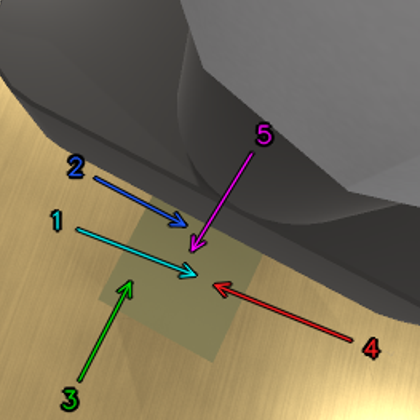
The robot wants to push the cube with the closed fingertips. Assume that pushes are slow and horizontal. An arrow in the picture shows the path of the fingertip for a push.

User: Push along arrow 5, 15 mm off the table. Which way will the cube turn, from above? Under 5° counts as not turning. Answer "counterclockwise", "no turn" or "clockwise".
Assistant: no turn
